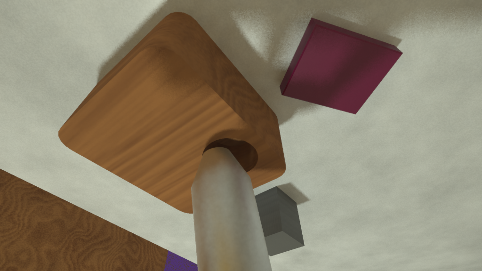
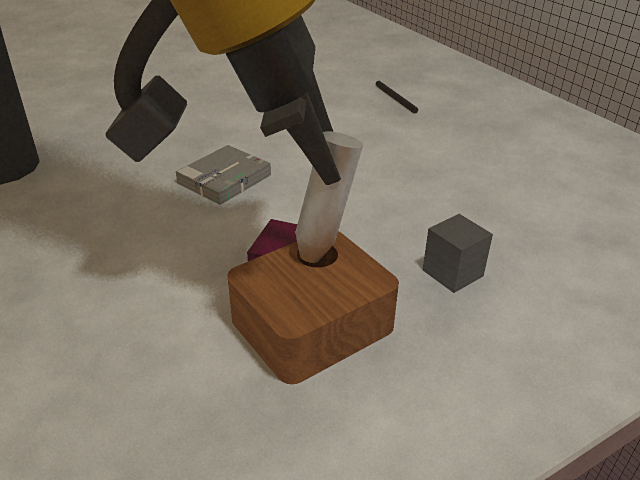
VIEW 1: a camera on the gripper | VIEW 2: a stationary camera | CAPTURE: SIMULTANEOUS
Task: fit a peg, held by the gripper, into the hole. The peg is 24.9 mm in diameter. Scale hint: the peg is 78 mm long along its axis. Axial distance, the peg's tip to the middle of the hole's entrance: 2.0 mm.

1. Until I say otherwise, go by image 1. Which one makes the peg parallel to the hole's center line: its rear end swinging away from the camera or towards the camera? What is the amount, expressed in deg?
towards, 12°
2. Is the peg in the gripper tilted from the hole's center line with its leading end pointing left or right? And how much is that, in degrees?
left, 12°
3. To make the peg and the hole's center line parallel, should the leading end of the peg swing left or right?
right
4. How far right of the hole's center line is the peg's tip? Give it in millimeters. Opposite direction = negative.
-6.4
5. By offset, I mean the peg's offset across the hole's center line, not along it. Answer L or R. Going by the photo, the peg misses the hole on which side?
L
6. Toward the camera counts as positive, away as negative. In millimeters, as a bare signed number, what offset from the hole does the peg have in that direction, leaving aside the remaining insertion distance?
4.0
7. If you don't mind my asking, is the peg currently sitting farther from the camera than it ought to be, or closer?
closer
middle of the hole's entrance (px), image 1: (230, 158)
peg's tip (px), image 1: (216, 154)
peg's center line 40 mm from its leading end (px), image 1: (231, 249)
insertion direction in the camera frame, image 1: [0.00, -0.68, 0.74]
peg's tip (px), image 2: (309, 257)
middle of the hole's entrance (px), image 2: (317, 254)
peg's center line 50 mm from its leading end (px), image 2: (329, 184)
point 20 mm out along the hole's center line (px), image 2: (317, 228)
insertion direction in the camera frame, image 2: [-0.01, 0.80, 0.60]
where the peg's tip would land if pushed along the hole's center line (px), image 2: (309, 260)
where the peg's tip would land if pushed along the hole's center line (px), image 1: (216, 151)
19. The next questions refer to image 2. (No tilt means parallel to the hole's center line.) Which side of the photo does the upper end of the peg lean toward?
The right.
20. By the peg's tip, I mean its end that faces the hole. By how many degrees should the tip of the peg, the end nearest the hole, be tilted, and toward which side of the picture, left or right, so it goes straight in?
14° to the right
